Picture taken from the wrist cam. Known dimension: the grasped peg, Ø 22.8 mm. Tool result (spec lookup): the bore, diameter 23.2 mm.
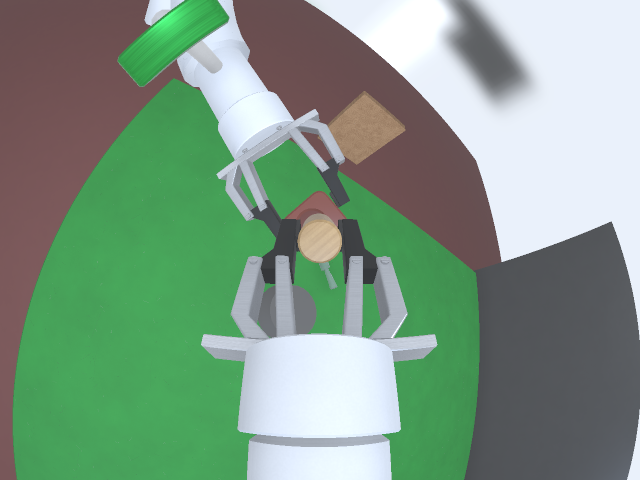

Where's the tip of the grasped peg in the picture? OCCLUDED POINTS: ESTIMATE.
(318, 229)
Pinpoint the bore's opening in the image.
(312, 225)
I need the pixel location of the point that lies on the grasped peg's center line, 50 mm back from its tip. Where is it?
(319, 241)
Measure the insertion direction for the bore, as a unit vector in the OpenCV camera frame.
[0.00, -0.20, 0.98]
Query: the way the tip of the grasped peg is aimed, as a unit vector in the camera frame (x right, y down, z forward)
[-0.02, -0.16, 0.99]
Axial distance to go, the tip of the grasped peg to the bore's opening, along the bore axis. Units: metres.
Unclear when looking along the axis: about 0.0170 to 0.0380 m. A look from the side would help.
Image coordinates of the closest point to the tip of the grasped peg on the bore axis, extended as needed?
(311, 229)
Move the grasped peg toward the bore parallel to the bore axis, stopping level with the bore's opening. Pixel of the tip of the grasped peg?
(318, 225)
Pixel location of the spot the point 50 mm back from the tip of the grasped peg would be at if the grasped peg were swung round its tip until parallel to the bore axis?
(318, 244)
